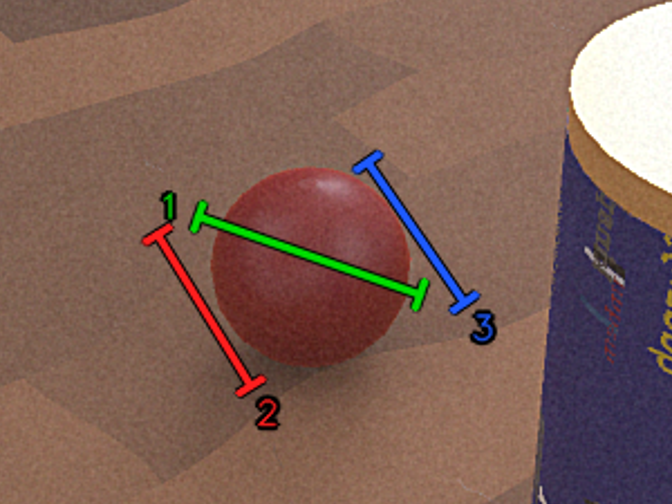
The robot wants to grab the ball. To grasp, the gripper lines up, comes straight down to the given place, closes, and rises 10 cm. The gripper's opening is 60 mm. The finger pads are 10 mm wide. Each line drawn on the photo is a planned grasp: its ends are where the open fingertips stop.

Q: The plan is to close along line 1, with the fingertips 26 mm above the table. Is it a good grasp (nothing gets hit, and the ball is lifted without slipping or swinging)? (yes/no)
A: yes
